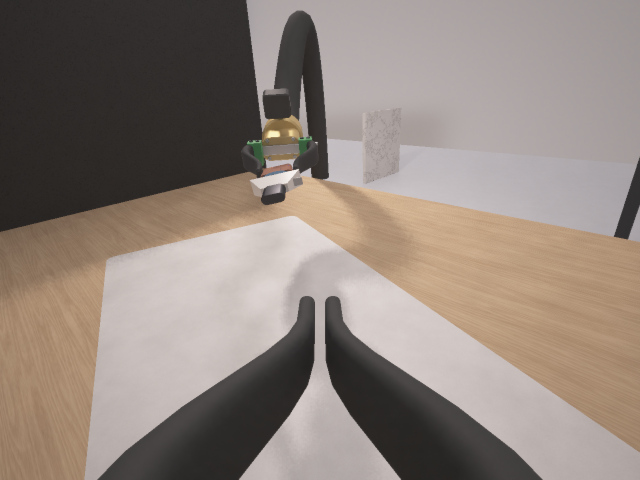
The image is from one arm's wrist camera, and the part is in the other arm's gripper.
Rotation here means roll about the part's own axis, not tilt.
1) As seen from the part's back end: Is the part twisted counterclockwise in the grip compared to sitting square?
no
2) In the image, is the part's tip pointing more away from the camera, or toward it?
toward
